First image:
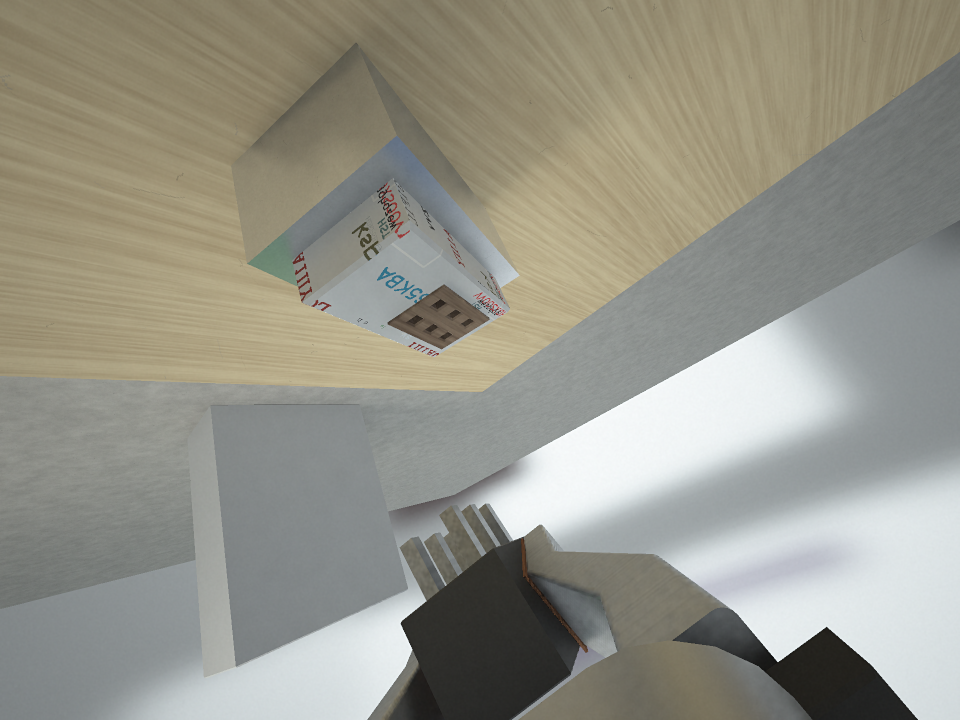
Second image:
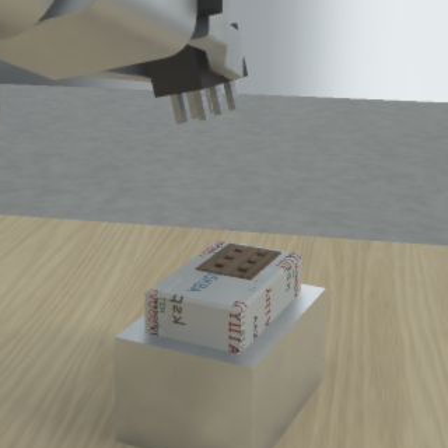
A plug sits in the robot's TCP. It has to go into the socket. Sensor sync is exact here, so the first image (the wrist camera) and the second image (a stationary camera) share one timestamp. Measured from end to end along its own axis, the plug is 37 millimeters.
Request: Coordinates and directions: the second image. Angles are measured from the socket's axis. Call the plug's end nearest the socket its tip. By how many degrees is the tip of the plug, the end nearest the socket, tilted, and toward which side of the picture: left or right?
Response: 13.0° to the right
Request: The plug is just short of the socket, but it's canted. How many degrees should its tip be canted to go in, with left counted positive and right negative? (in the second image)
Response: +13.0°
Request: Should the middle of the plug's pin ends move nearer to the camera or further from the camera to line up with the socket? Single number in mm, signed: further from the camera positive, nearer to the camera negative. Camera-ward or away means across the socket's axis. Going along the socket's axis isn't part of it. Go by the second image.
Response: 39.6
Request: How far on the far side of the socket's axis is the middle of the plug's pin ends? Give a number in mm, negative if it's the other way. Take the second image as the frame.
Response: -39.6
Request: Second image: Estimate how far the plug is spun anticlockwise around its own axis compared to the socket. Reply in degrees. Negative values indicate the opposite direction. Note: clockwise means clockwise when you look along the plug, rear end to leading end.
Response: -8.0
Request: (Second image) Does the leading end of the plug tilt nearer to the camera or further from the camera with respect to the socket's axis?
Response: Nearer
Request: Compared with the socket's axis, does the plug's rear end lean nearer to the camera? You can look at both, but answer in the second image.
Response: No
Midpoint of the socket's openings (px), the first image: (443, 322)
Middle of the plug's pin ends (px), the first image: (449, 522)
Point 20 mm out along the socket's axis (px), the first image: (458, 361)
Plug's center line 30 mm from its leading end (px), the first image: (518, 641)
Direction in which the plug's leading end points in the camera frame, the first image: [-0.55, -0.70, 0.45]
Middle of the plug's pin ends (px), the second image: (208, 116)
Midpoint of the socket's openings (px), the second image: (239, 259)
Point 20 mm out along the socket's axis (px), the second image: (240, 219)
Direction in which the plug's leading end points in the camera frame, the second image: [0.21, 0.98, 0.04]
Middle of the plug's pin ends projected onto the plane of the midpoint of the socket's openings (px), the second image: (206, 289)
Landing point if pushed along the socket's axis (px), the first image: (373, 287)
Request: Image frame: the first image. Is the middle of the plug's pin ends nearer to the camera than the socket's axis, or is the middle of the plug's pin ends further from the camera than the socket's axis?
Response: Nearer
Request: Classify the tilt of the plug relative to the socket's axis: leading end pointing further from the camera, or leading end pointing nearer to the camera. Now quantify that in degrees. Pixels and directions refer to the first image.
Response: Further, 5.9 deg
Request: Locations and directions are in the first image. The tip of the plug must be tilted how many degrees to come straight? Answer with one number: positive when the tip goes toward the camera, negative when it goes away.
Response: +5.9°
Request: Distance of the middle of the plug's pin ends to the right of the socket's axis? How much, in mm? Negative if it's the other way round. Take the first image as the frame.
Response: -20.0
